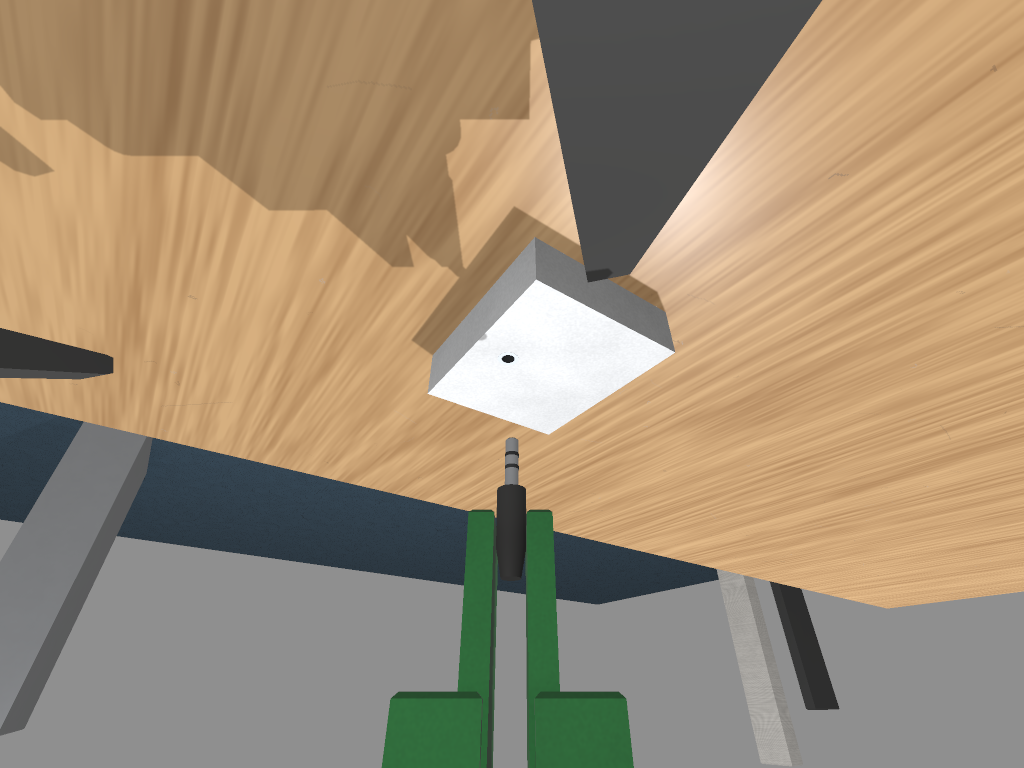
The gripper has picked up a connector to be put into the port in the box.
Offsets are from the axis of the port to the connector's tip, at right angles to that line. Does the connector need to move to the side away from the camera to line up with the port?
No
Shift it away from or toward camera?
Toward
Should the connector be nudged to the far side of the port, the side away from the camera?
No
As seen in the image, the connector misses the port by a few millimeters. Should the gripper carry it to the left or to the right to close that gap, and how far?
To the left, 1.3 mm
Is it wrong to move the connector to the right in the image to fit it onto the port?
Yes
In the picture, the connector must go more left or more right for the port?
More left
